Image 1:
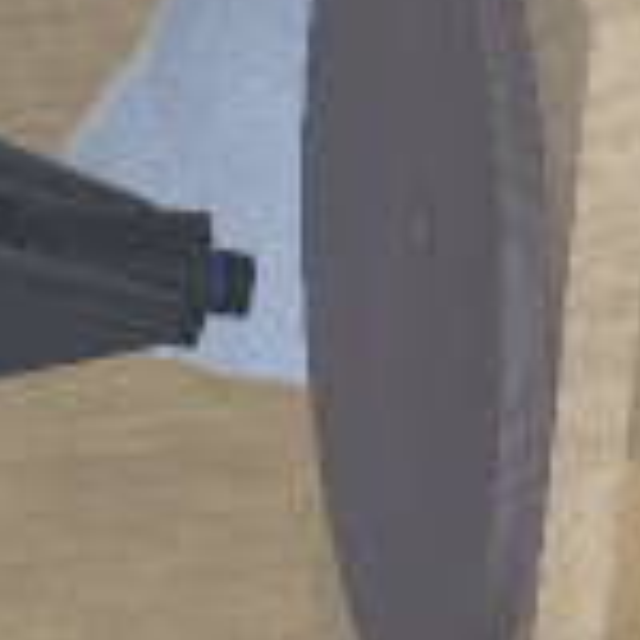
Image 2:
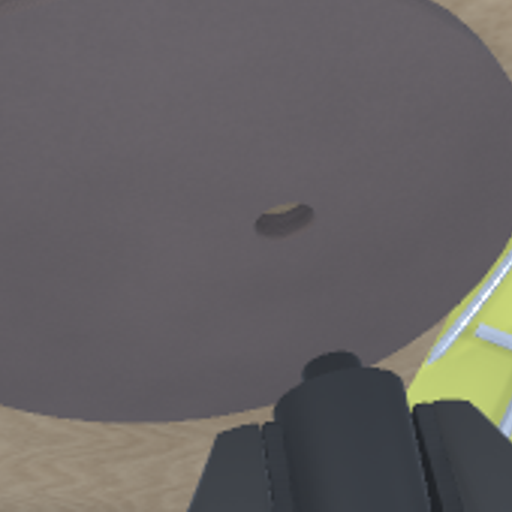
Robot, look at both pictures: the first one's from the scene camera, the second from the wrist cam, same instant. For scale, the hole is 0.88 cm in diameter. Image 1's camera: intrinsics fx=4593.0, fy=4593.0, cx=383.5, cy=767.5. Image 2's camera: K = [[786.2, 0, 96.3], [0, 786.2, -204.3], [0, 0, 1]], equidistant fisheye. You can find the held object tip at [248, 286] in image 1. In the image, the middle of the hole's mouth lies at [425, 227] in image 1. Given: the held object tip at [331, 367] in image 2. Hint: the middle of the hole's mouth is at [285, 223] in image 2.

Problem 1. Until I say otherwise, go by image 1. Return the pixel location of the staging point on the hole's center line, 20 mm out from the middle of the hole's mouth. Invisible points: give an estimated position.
[257, 232]
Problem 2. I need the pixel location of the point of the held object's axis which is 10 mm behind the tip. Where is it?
[163, 276]
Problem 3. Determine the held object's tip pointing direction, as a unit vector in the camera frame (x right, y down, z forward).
[0.97, 0.08, 0.23]
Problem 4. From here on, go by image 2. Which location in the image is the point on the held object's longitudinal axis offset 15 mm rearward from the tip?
[352, 463]
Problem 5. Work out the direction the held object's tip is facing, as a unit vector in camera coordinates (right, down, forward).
[0.04, -0.22, 0.97]
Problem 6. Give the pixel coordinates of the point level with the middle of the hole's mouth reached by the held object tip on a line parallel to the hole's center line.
[299, 243]
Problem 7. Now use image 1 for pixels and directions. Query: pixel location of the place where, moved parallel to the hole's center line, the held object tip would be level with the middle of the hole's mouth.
[427, 279]
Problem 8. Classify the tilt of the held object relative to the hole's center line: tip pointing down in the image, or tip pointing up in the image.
down
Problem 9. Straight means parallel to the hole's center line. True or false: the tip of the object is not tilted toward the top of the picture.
True
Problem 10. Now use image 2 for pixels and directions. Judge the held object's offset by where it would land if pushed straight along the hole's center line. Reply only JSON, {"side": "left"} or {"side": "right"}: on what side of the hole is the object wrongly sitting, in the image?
{"side": "right"}
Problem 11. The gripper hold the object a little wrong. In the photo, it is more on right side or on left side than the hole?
Right side
